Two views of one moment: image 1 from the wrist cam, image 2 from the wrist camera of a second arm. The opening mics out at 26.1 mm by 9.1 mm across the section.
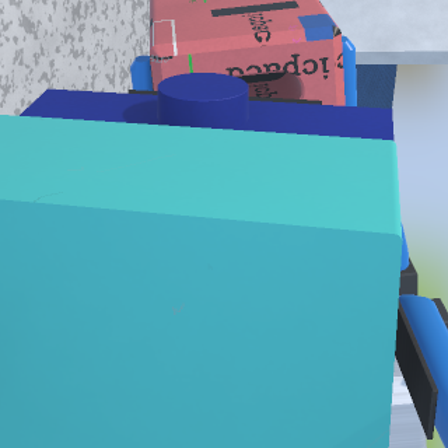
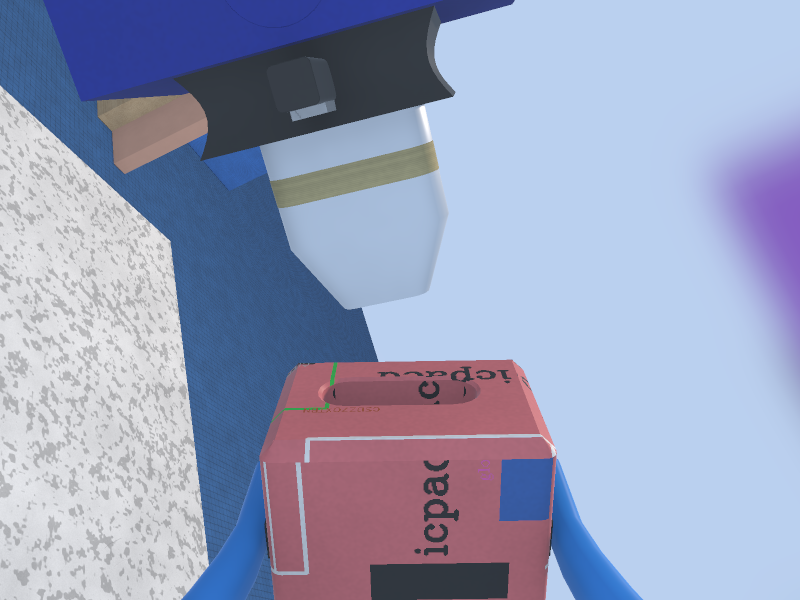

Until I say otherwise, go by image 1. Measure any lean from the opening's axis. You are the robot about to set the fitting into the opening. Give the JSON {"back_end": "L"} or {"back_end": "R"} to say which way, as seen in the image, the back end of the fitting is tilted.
{"back_end": "L"}

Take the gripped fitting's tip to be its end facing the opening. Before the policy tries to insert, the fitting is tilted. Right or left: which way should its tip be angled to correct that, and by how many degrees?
Left, 12 degrees

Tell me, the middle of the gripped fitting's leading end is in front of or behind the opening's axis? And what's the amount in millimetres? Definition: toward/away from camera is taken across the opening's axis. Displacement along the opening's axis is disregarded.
In front, 2.2 mm

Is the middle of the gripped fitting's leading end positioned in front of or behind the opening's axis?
In front

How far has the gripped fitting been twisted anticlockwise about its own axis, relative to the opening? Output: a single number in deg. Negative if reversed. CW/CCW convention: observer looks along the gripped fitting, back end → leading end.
-5

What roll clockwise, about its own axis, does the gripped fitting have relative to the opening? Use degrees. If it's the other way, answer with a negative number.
5

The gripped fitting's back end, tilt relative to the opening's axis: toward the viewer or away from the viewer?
Toward

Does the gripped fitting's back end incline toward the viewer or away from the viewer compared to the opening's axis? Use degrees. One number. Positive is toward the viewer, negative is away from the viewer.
5

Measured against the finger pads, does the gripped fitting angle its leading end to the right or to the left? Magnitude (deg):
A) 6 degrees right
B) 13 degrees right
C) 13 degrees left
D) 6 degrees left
B

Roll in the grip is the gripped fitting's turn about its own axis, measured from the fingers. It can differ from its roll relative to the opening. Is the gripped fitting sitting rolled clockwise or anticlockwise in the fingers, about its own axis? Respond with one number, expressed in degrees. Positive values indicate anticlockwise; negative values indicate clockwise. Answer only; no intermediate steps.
0

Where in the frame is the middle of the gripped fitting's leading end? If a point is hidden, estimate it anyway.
x=242, y=112

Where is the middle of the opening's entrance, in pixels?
x=245, y=95

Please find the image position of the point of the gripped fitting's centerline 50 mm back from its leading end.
x=201, y=216

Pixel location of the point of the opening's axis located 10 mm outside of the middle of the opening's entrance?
x=249, y=110

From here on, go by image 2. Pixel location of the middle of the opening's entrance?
x=399, y=390

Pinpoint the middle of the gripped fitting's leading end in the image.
x=386, y=297

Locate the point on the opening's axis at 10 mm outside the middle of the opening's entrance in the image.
x=398, y=335

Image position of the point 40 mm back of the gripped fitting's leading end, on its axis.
x=318, y=40

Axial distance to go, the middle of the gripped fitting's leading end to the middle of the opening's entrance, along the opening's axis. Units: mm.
15.8 mm

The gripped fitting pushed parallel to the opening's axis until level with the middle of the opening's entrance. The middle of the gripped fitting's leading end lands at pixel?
x=388, y=384

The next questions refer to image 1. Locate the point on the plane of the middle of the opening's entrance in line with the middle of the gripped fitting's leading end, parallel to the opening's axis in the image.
x=236, y=88
